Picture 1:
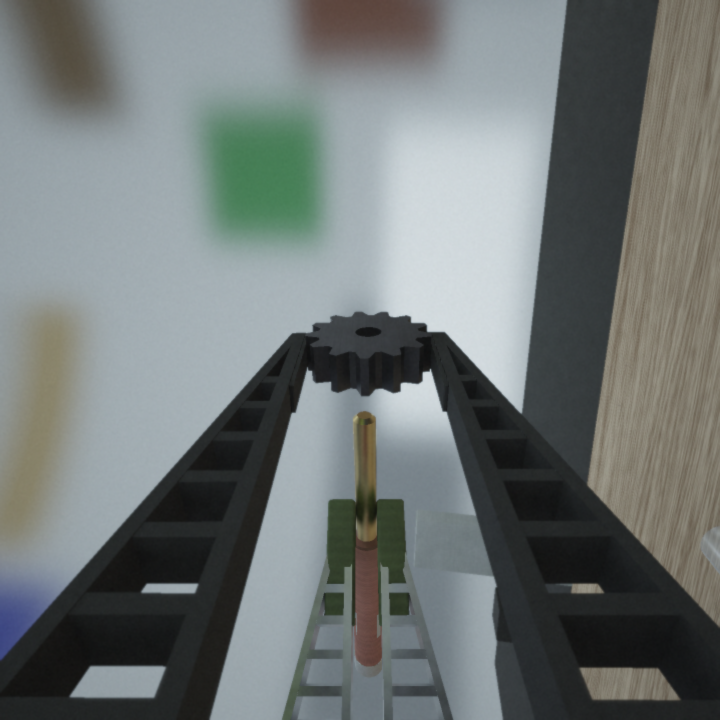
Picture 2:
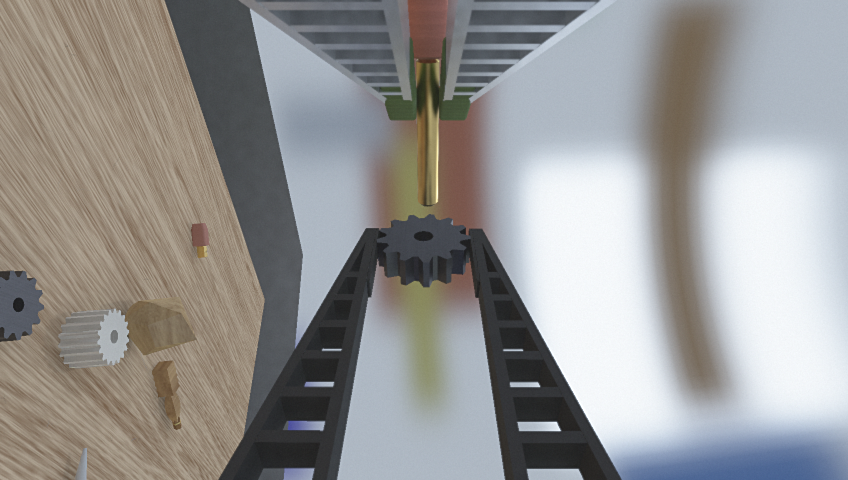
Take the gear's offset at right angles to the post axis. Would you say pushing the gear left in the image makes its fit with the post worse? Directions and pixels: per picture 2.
Yes
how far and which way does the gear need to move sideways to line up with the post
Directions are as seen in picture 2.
1.5 mm right
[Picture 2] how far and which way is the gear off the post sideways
1.5 mm left
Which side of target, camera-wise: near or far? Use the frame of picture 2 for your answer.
Far.
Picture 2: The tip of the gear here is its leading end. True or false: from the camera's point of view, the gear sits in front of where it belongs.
False
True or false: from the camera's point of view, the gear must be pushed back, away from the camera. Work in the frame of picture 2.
False
